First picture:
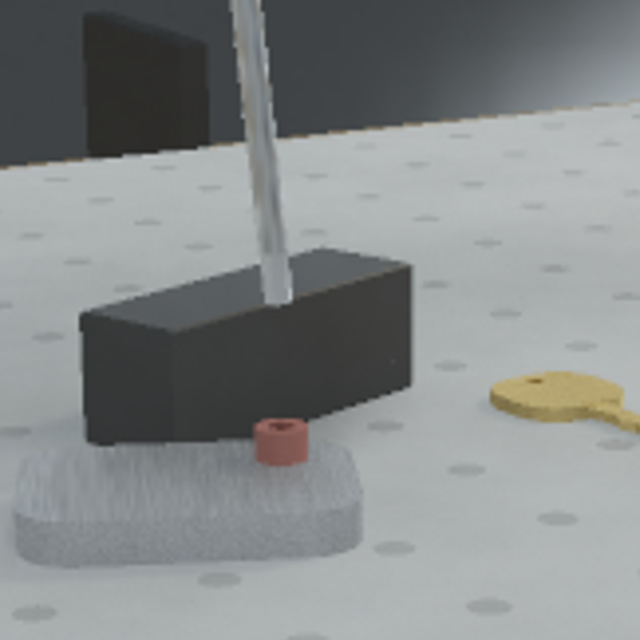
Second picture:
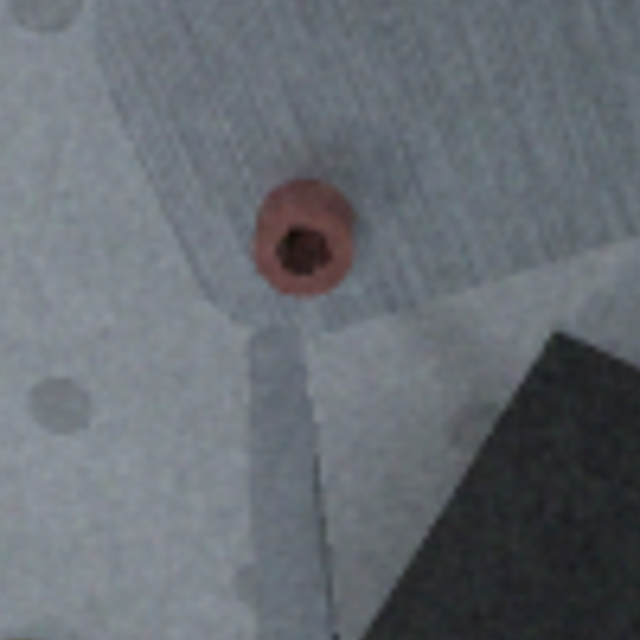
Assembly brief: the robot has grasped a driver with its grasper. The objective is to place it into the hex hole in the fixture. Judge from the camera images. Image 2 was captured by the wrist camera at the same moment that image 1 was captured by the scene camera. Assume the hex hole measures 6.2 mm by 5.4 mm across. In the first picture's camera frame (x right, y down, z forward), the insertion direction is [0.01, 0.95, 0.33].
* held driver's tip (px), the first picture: (279, 303)
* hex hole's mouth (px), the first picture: (281, 425)
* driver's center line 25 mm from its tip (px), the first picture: (264, 175)
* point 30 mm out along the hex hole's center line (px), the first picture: (278, 278)
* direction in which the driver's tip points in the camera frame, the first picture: [0.10, 0.96, 0.26]
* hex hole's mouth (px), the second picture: (302, 251)
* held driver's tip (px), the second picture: (275, 348)
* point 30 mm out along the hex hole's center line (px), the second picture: (283, 401)
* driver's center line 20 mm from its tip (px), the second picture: (285, 483)
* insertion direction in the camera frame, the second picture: [-0.03, -0.50, 0.86]
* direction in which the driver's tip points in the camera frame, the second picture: [-0.13, -0.54, 0.83]
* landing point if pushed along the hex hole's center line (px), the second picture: (293, 226)
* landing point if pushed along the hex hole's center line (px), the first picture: (281, 430)
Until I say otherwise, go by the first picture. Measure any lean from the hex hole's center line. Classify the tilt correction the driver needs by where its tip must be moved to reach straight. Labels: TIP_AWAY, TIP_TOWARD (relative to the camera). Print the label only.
TIP_AWAY
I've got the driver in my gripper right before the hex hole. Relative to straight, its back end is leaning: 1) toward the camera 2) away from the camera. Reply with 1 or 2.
2
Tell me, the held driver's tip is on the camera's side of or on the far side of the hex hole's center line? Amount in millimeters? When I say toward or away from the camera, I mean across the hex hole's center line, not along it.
3.0 mm to the camera's side
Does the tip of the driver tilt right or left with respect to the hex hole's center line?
right
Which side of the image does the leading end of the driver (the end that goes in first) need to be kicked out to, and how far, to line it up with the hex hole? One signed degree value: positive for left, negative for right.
5°
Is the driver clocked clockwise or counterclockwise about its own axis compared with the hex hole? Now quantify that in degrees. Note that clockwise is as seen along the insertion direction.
Hard to tell from this view: somewhere between 43° clockwise and 13° clockwise. I'd look again from closer, or from another side.
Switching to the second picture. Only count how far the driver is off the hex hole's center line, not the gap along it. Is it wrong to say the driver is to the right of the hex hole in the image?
Yes
